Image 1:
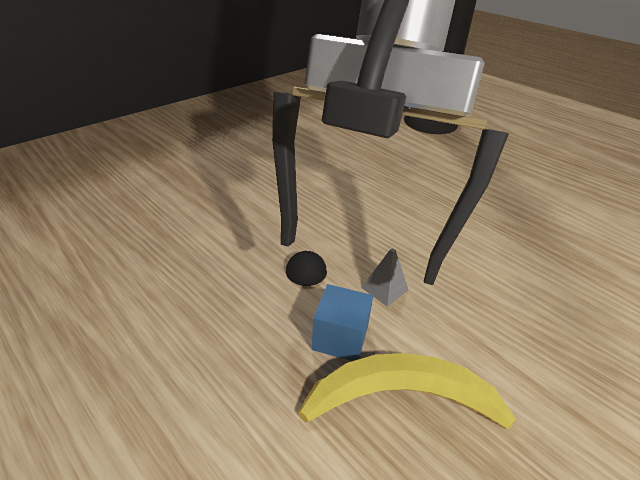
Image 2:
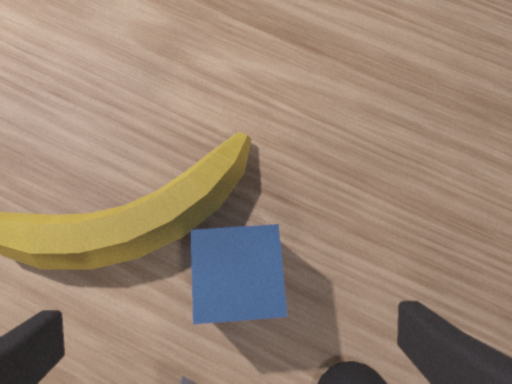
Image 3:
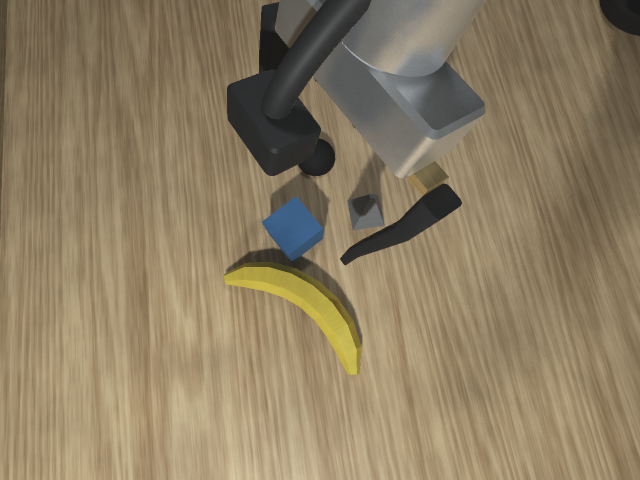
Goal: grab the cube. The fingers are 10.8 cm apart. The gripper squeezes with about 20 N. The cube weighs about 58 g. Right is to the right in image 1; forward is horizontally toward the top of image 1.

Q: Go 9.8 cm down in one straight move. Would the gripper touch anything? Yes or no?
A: Yes
